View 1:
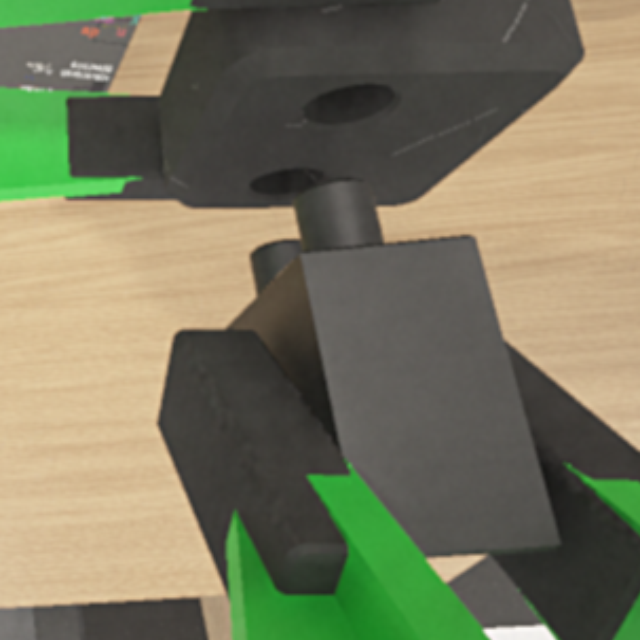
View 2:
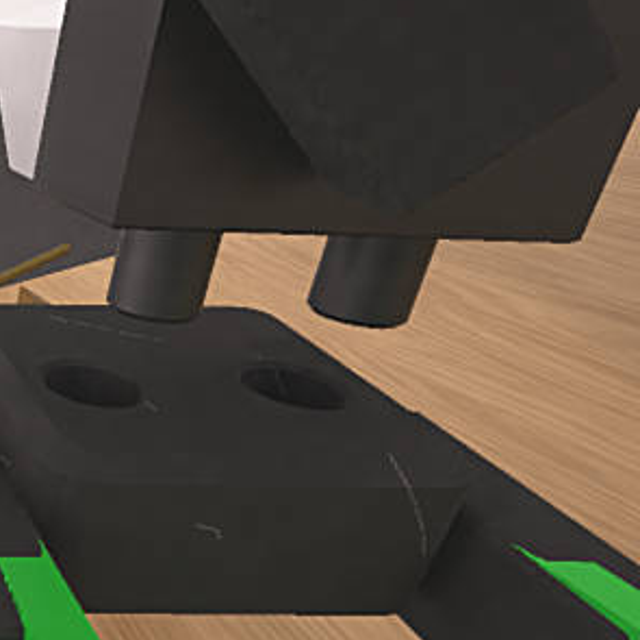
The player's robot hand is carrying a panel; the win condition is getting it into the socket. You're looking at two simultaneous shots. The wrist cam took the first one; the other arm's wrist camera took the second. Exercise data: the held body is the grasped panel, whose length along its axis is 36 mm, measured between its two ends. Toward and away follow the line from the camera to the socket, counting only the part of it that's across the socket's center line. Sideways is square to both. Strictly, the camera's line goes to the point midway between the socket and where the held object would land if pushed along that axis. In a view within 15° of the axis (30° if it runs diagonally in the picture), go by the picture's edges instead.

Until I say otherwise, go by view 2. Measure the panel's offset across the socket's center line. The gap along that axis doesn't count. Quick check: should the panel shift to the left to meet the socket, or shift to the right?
It should shift to the left.
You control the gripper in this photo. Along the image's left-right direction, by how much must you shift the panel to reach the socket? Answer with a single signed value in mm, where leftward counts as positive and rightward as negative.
+2.9 mm
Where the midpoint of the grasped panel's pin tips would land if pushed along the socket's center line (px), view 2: x=228, y=390
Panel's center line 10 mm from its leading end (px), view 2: x=286, y=203
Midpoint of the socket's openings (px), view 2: x=193, y=383
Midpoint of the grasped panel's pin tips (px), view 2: x=253, y=314
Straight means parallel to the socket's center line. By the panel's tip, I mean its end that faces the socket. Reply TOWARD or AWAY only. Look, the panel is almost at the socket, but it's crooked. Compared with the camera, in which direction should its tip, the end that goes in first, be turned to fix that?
AWAY
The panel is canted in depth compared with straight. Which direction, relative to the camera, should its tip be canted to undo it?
Away from the camera
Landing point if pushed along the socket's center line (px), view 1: x=294, y=160
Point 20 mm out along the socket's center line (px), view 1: x=338, y=314
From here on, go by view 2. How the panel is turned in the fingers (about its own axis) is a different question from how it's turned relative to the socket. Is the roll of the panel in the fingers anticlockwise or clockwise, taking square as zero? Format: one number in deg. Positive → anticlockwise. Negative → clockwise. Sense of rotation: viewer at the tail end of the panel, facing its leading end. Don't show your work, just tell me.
9
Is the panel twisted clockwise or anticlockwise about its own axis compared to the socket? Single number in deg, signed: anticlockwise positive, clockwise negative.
3
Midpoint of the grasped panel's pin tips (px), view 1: x=302, y=221
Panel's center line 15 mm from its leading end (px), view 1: x=329, y=346
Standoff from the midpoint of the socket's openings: 7.9 mm
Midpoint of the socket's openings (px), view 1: x=314, y=150
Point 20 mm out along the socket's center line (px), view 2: x=256, y=176
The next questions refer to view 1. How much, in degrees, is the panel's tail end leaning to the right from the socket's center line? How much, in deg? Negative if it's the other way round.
4
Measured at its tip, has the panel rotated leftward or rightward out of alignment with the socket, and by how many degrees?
Leftward, 4°
